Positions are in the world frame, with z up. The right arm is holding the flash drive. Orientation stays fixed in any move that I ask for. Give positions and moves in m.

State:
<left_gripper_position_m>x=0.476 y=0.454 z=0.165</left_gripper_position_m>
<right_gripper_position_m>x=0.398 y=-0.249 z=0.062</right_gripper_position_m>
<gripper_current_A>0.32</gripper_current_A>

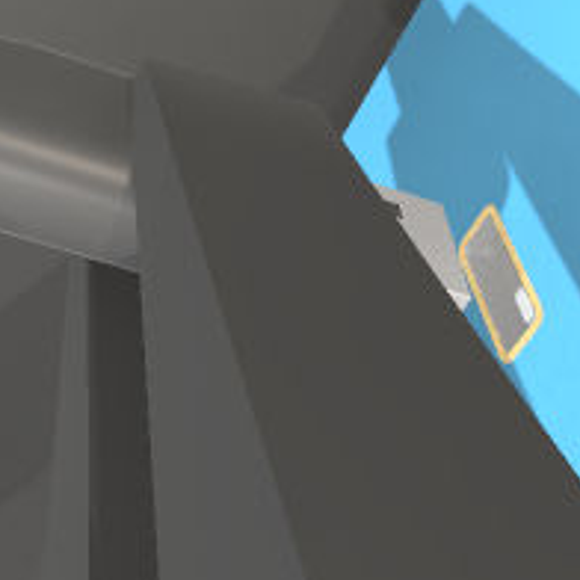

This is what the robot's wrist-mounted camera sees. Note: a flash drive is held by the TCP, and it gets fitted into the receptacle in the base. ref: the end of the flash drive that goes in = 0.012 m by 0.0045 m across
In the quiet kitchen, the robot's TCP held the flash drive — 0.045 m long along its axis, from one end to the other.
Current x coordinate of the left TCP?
0.476 m
